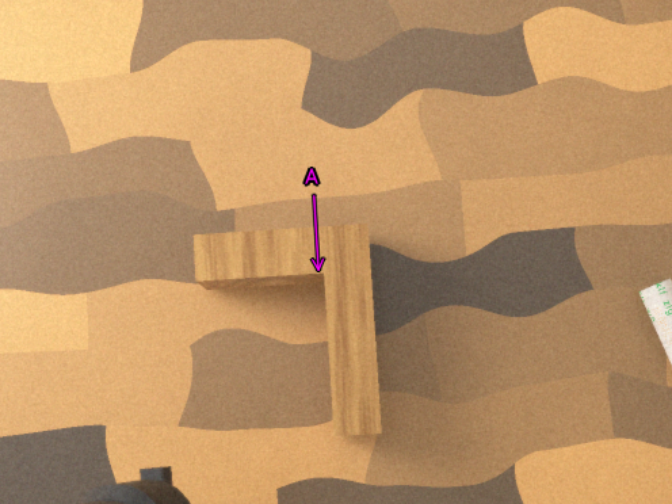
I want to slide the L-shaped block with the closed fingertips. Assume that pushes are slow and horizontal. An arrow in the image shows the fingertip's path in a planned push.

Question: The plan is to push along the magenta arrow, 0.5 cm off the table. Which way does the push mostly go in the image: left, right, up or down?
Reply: down

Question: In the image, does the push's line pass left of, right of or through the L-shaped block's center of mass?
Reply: Through it

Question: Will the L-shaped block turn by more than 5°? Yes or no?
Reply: No
